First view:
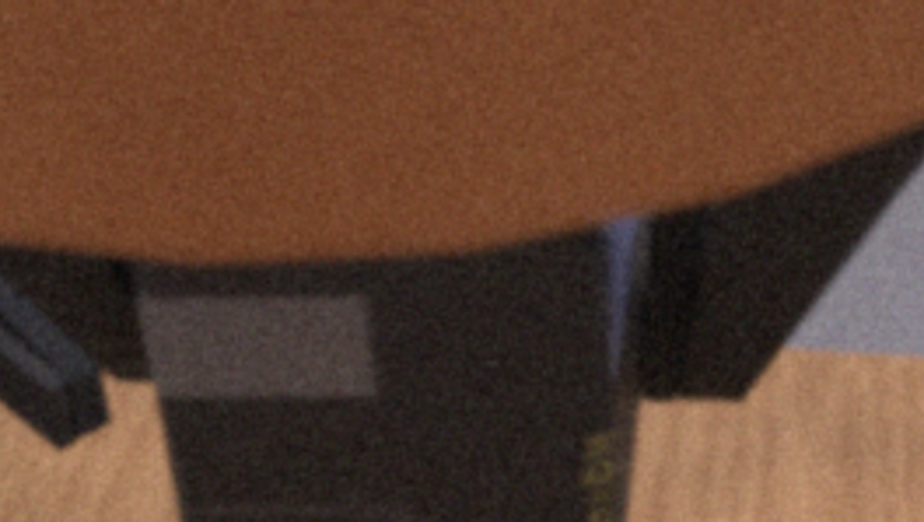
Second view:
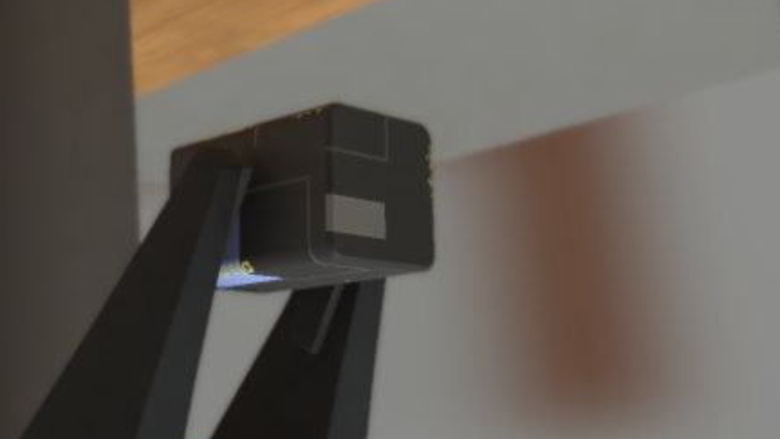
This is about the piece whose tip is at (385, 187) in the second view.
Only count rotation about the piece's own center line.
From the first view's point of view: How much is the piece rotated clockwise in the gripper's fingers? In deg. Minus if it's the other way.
-4

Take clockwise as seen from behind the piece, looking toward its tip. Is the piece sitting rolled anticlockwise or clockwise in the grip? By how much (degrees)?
4° anticlockwise
